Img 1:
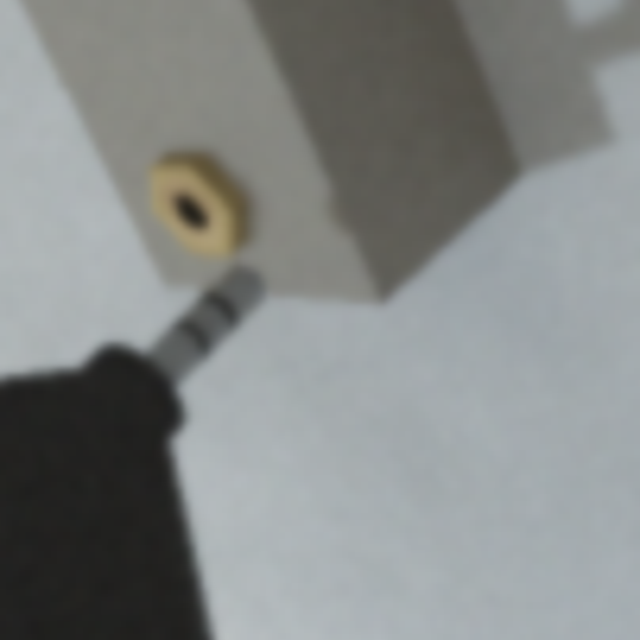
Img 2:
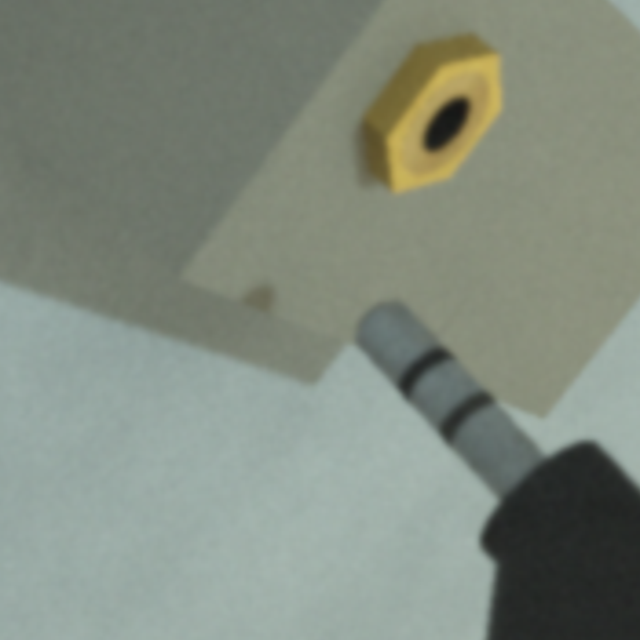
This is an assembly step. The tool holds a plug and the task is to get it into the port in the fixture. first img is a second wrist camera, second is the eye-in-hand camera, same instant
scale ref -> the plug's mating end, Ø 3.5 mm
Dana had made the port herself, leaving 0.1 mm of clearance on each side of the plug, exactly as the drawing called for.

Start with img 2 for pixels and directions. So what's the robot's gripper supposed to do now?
Tilt the plug's rear end 6° toward the top of the picture, pivoting on its tip. Shift the plug 10.7 mm toward the top of the picture and 1.6 mm further from the camera. Then guide it straight in.
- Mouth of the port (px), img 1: (190, 211)
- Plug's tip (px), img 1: (251, 279)
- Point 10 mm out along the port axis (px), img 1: (105, 281)
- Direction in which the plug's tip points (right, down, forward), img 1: [0.63, -0.66, 0.41]
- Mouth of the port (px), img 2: (446, 123)
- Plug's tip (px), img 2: (374, 318)
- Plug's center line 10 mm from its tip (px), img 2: (491, 444)
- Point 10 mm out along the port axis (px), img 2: (574, 230)
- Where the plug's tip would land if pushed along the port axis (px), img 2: (312, 263)
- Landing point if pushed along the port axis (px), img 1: (294, 243)
